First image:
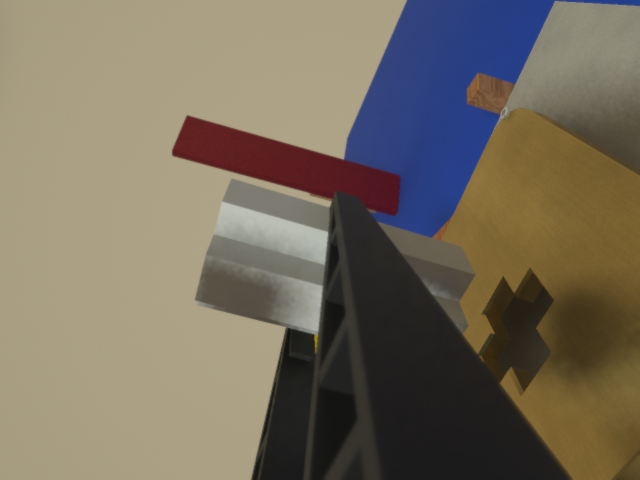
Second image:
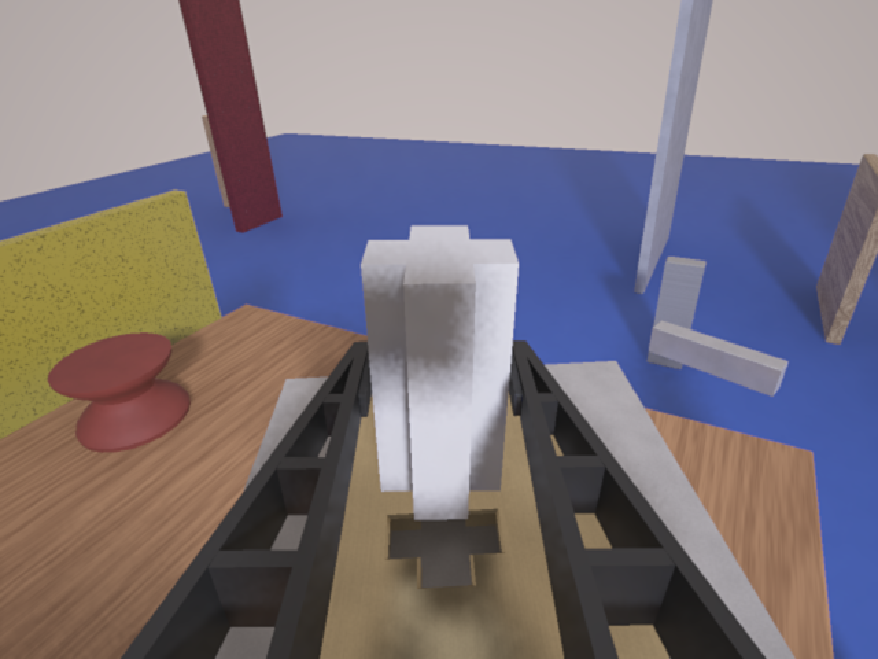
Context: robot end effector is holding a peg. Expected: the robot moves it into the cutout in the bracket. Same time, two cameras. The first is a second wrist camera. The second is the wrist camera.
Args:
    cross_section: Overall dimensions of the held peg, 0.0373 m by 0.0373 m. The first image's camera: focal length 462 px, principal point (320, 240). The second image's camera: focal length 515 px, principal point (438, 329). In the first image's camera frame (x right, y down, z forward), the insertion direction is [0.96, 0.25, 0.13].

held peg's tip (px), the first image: (441, 304)
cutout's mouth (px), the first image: (511, 330)
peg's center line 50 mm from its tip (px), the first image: (297, 265)
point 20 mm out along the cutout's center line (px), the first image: (455, 317)
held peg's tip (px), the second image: (440, 471)
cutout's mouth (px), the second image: (443, 533)
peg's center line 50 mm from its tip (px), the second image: (440, 341)
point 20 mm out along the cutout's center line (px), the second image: (441, 491)
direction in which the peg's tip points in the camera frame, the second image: [0.01, 0.86, 0.51]
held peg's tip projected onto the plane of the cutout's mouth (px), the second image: (443, 520)
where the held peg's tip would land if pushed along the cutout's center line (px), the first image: (505, 320)

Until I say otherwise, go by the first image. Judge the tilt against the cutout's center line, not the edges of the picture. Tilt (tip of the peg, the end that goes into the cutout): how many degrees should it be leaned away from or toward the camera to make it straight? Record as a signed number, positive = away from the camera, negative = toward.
-1.9°

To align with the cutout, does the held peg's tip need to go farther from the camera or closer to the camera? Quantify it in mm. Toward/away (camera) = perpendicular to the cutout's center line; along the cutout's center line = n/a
closer, 4.3 mm

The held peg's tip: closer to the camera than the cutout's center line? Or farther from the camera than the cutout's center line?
farther

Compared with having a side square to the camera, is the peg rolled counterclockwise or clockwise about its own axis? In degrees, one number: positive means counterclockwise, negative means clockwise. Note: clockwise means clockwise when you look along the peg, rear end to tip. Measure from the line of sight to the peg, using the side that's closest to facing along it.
-33.2

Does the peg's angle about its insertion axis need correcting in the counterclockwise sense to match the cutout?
Yes.

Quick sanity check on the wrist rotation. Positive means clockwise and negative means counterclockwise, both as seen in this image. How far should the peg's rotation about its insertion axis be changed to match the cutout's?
-1.9°

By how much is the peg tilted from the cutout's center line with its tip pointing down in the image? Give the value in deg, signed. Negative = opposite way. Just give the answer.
1.3

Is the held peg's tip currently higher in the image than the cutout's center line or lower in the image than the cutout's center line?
higher

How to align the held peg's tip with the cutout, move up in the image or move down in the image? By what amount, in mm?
down, 2.9 mm
